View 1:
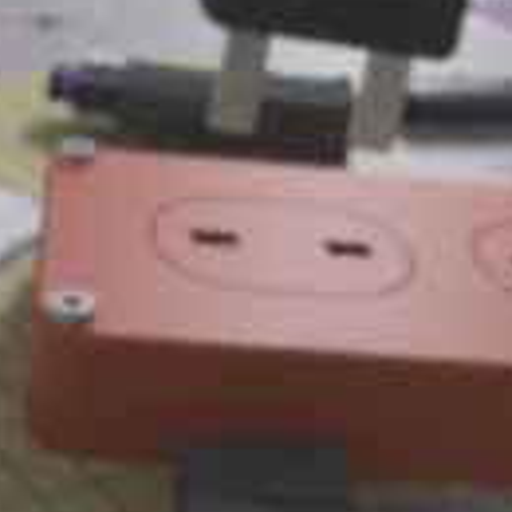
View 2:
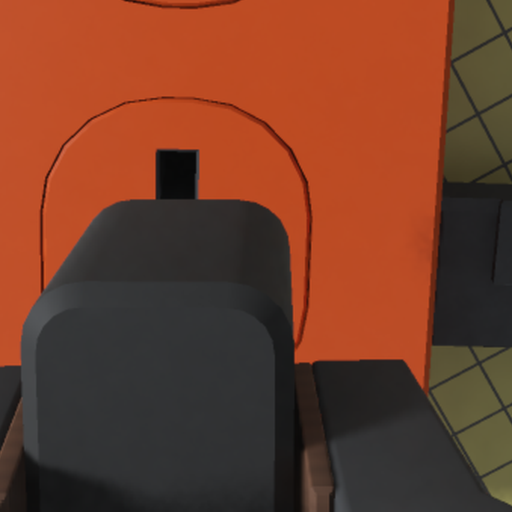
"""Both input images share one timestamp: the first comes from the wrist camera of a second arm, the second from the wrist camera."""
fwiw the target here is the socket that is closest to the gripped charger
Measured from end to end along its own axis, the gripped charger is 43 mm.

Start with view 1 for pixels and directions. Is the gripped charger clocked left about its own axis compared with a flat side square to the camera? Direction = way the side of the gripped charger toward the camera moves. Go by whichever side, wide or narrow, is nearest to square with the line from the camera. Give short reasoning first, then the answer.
Across its tip, its midline runs from (209, 126) to (387, 152)
Square to the camera, that would run from (209, 120) to (390, 159)
So it's rolled about 14° right
So: no
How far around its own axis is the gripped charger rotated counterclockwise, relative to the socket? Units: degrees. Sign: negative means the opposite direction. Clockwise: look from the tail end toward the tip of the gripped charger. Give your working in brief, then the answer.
Across its tip, its midline runs from (209, 126) to (387, 152)
Matched to the socket, that would run from (209, 125) to (388, 152)
So it's rolled about 2° counterclockwise
So: 2
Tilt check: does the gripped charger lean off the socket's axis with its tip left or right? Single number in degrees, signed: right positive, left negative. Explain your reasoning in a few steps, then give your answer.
Tip at (299, 139)
20 mm back along its center line: (327, 13)
If it were straight, that would be at (320, 14)
The difference has a component of 6.6 px right
At about 6.77 px/mm, that's 6.6 / 6.77 = 1.0 mm
Its tail end leans asin(1.0 / 20) = 3° that way, so its tip points left
So: -3
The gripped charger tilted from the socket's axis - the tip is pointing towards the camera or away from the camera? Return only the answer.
towards
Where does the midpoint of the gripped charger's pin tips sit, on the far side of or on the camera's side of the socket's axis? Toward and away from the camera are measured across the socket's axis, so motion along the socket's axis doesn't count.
camera's side
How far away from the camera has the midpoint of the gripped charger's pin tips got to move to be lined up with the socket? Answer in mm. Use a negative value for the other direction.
3.8
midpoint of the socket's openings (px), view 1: (281, 243)
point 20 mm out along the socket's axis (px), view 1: (300, 128)
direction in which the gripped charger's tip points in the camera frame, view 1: [-0.18, 0.93, 0.32]
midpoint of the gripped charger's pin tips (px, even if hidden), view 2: (202, 330)
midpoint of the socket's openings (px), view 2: (176, 261)
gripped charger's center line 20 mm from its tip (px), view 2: (186, 411)
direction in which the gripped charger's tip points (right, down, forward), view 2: [0.01, -0.14, 0.99]
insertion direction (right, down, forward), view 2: [-0.04, -0.21, 0.98]
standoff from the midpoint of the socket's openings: 19.6 mm
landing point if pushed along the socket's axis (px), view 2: (205, 266)
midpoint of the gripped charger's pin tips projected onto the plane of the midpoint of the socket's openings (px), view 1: (281, 253)
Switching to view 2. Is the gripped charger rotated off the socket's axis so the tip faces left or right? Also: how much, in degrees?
3° right
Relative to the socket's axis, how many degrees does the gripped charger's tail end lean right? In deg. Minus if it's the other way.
-3
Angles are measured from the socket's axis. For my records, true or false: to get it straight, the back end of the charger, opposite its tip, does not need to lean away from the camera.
False
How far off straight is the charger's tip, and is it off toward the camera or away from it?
3°, away from the camera
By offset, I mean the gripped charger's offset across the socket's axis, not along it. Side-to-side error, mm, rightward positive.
3.7 mm
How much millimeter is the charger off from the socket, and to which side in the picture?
3.7 mm to the right
